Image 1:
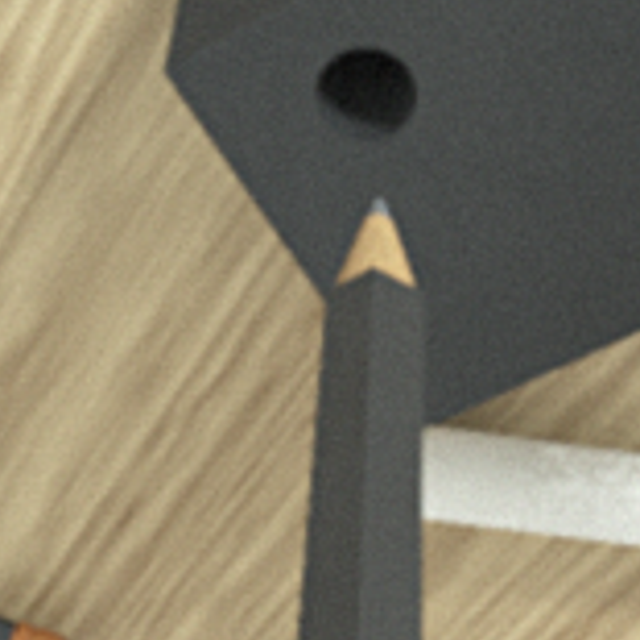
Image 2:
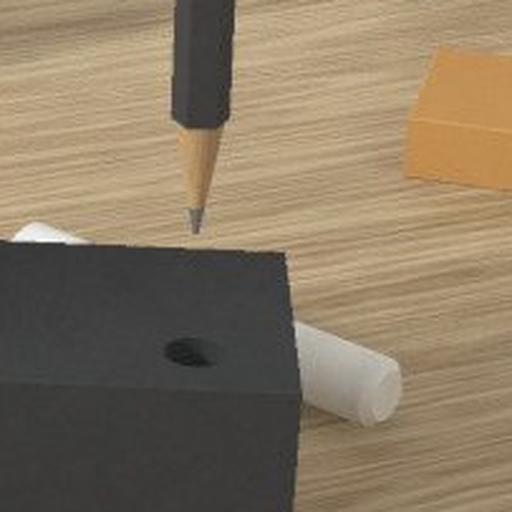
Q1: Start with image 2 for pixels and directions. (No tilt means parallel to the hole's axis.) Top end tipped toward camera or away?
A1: toward

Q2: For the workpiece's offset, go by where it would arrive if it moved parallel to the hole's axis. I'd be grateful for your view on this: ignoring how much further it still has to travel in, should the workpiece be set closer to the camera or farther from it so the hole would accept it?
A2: closer

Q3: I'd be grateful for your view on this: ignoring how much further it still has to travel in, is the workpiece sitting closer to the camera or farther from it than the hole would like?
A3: farther

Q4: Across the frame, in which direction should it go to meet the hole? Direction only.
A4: right

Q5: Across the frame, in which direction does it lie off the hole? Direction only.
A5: left

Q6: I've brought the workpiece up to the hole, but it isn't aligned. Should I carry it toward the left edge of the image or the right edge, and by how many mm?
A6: The right edge, 1.3 mm
